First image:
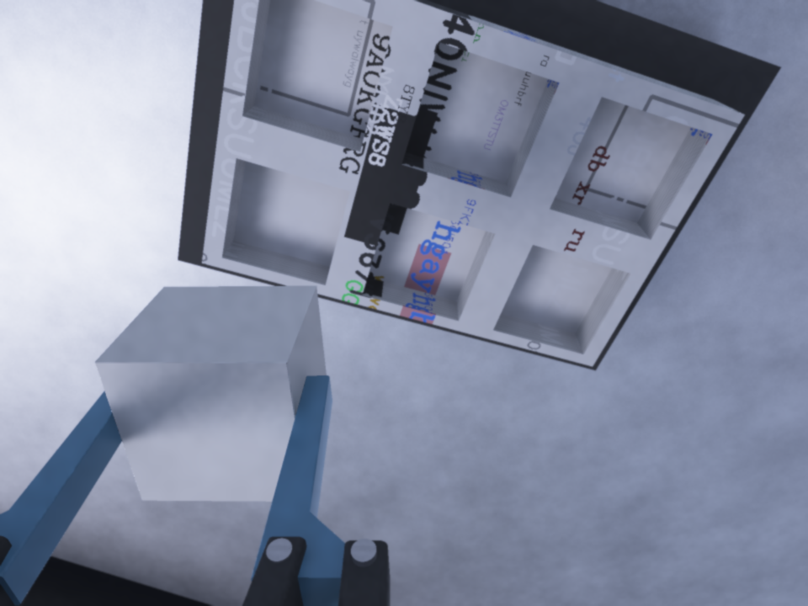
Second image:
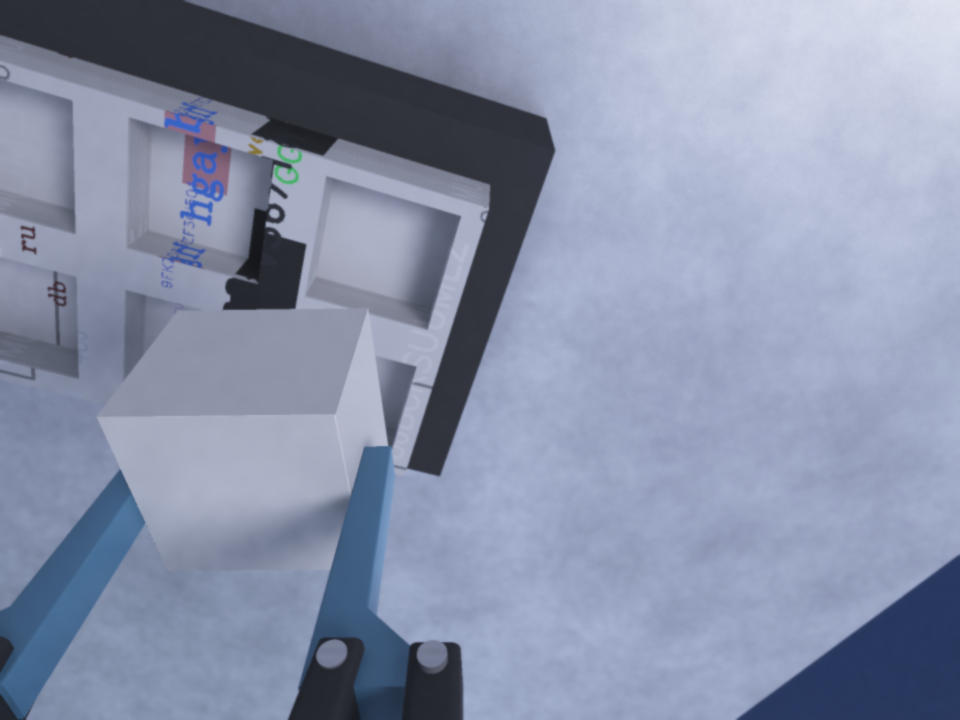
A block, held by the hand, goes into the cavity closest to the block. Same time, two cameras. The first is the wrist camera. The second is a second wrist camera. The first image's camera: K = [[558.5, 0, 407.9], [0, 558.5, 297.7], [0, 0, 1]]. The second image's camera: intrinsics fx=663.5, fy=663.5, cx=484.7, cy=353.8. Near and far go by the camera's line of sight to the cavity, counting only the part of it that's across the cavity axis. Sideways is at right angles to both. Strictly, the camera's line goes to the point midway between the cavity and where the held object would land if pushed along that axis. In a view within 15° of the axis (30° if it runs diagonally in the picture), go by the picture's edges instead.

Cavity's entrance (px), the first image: (283, 225)
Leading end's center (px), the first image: (251, 350)
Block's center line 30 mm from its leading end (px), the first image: (220, 414)
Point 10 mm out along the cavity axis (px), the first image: (278, 235)
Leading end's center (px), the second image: (291, 385)
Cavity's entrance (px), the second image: (380, 257)
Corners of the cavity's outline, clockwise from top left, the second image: (326, 175), (461, 216), (427, 330), (304, 296)
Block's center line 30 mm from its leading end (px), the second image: (255, 470)
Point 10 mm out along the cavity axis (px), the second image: (375, 269)
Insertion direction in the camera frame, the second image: [0.02, -0.52, 0.85]
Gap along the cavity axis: 87.6 mm
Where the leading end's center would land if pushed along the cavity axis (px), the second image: (356, 250)
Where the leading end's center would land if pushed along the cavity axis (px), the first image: (303, 231)
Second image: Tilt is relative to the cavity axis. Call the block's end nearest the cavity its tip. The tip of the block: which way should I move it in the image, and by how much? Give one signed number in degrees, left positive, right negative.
-2°
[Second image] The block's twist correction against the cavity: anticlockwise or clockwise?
The twist correction is clockwise.
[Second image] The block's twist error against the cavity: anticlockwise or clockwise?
The twist error is anticlockwise.
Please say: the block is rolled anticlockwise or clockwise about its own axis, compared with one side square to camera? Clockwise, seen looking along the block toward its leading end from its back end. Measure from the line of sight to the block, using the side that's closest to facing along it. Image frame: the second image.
Anticlockwise
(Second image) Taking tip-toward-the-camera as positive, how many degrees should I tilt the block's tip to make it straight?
-3 degrees
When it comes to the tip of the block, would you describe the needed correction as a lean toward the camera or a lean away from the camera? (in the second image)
Away
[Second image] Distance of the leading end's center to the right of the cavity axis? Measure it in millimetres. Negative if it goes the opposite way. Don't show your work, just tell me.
-8.8
